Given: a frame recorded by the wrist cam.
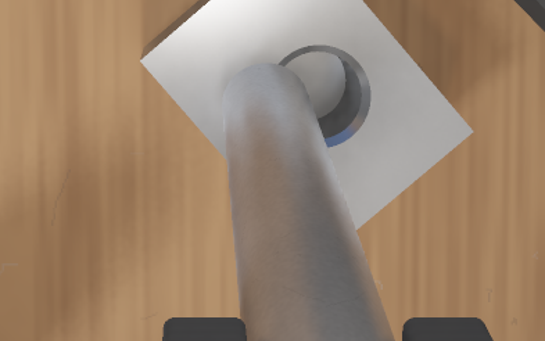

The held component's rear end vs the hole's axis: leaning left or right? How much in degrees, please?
left, 1°
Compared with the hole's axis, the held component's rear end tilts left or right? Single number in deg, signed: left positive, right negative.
1
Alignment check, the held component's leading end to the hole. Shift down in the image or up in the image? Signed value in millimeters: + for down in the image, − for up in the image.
-0.2
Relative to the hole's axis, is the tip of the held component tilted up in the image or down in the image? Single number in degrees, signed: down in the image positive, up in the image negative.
-9
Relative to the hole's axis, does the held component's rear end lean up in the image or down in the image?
down
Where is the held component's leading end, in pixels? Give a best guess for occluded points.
(265, 104)
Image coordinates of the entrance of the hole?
(318, 97)
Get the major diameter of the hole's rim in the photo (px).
89 px
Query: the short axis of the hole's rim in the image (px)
87 px
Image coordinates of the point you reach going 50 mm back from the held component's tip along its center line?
(290, 218)
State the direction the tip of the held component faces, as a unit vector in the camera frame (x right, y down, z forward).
[0.00, -0.23, 0.97]
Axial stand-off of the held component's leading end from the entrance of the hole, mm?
Unclear from nearly end-on: roughly 0 to 19 mm. A side view would settle it.
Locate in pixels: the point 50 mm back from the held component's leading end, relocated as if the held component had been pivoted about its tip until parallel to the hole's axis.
(295, 166)
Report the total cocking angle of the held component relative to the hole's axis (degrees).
9°
